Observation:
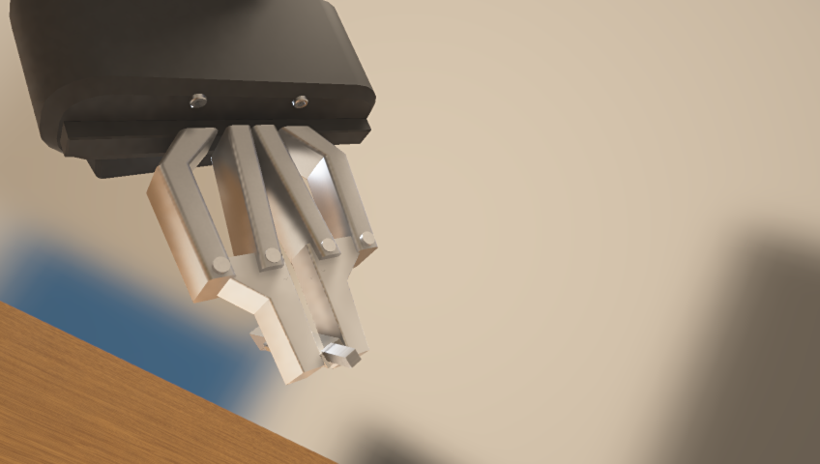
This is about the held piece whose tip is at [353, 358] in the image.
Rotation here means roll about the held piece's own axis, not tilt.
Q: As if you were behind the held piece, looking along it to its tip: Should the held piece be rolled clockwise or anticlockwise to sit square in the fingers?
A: anticlockwise
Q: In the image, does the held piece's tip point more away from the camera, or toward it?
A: toward
